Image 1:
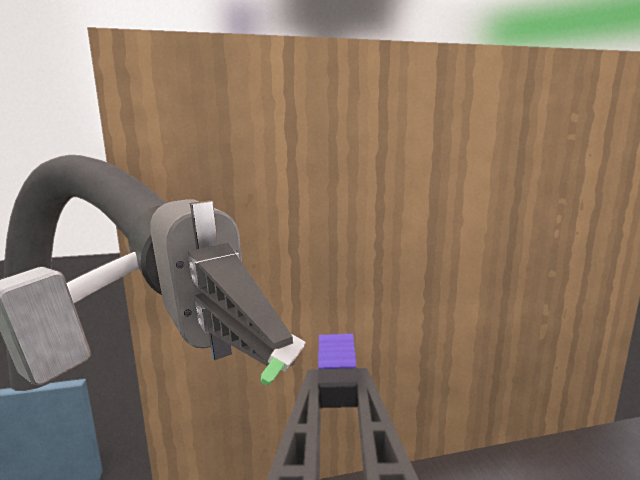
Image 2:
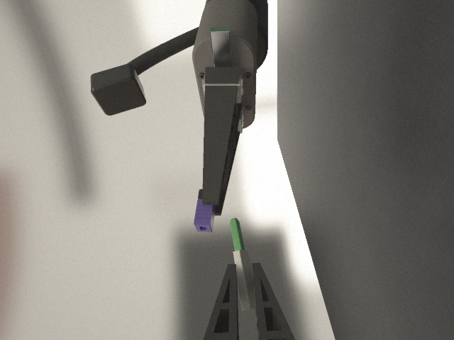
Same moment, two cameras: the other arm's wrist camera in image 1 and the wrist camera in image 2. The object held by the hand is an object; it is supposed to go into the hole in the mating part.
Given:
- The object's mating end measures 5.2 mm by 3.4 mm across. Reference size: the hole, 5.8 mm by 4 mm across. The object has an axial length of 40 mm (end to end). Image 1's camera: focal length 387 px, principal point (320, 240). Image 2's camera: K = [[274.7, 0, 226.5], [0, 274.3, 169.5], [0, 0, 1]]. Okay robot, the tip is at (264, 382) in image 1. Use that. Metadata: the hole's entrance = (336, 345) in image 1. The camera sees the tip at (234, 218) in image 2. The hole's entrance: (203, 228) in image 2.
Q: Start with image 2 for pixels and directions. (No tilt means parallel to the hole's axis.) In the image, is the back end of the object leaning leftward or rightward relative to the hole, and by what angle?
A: Rightward, 15.6°

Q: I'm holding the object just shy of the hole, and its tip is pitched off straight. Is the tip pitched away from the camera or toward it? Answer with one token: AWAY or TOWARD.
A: TOWARD

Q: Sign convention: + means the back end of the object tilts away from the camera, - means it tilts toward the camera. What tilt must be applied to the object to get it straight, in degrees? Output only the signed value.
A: -9.8

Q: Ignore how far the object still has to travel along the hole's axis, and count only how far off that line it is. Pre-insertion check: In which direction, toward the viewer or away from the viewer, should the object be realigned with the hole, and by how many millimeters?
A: Away from the viewer, 31 mm

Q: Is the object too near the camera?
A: Yes

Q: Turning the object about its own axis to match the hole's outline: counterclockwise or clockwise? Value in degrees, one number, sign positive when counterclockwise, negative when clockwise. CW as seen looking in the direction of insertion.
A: -27.1

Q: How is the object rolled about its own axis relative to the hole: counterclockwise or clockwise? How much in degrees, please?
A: counterclockwise, 27.1°

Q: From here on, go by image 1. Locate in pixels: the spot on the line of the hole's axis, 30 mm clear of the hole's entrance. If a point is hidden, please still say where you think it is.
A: (334, 300)

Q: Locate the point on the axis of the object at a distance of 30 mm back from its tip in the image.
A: (288, 349)

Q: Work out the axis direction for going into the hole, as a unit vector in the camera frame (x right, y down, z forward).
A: [-0.02, 0.39, -0.92]

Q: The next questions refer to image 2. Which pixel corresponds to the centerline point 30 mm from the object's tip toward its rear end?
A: (246, 283)

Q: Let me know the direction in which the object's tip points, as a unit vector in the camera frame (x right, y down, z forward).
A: [-0.18, -0.91, 0.38]

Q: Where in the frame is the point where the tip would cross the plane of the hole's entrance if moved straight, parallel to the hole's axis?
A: (234, 209)

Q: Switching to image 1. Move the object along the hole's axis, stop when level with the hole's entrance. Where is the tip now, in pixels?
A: (262, 392)

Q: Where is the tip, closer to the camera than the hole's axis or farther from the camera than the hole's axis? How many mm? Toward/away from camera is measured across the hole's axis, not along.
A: farther, 24 mm

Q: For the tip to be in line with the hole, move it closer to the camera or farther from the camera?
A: closer
